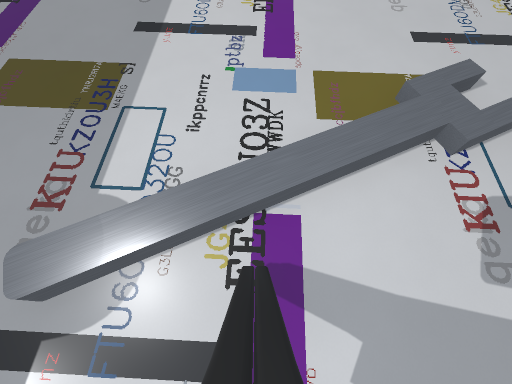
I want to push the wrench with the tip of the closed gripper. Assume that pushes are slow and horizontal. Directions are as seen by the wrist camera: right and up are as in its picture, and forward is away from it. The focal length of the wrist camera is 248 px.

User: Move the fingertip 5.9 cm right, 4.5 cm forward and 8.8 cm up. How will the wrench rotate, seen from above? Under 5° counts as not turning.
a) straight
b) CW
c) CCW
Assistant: a

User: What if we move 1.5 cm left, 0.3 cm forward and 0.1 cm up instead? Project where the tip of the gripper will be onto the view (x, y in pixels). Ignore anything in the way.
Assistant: [221, 271]

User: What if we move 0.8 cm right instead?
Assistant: [272, 275]
